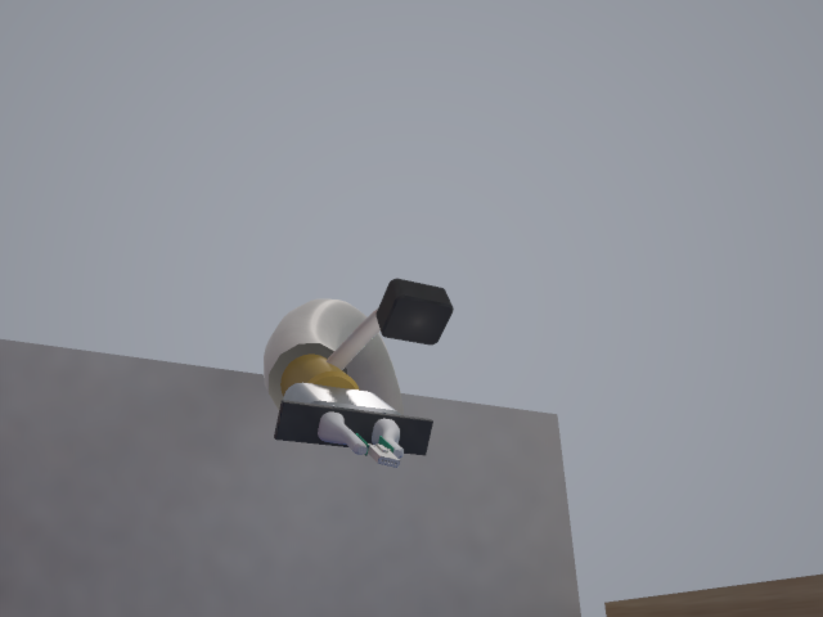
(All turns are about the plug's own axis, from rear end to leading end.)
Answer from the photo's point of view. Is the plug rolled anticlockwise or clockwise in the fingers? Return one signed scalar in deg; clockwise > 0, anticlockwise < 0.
7
